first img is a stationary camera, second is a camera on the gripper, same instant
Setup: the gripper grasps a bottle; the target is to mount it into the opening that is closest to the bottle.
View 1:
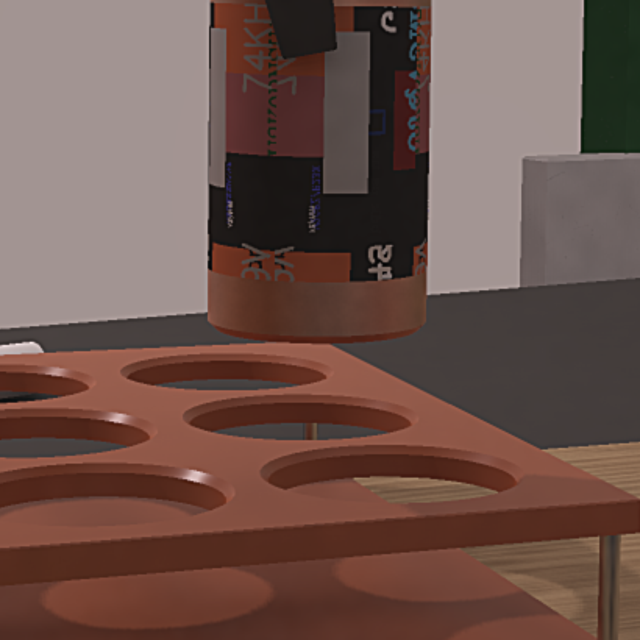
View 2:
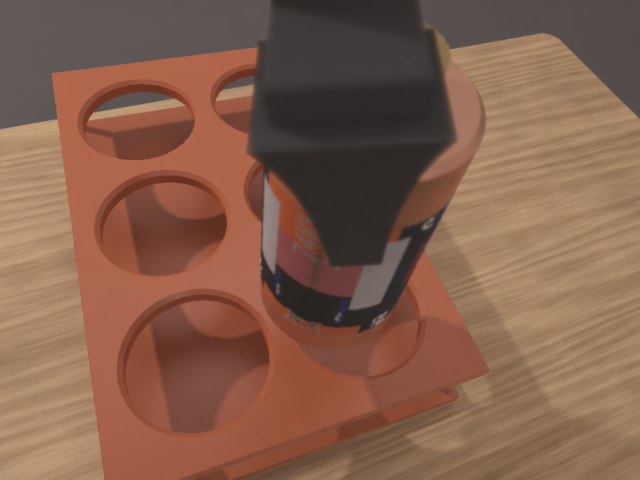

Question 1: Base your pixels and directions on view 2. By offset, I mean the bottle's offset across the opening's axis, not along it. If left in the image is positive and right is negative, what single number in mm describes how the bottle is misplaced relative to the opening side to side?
+15 mm
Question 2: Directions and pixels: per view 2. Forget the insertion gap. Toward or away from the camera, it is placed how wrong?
Too much toward the camera
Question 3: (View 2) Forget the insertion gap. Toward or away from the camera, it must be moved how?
Away from the camera
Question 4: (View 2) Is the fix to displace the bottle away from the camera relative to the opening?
Yes
